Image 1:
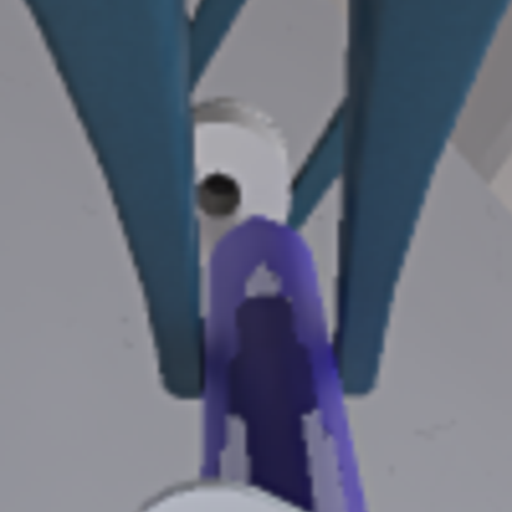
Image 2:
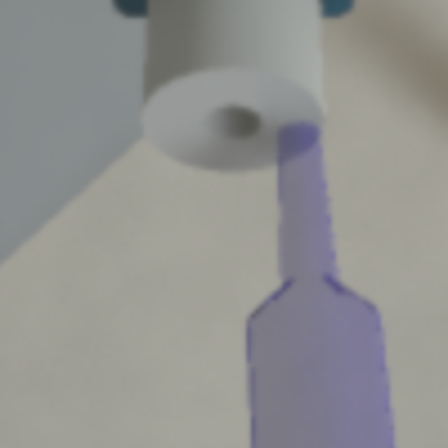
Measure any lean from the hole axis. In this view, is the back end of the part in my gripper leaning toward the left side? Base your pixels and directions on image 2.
No
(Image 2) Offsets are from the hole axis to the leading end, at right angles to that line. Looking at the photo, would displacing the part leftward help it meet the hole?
Yes
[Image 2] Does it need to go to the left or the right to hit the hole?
left
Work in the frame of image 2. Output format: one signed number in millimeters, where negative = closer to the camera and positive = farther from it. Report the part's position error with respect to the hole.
1.1
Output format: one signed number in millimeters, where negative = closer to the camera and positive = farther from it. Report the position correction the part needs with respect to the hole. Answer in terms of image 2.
-1.1
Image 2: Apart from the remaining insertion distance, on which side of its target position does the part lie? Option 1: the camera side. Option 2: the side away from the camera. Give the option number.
2
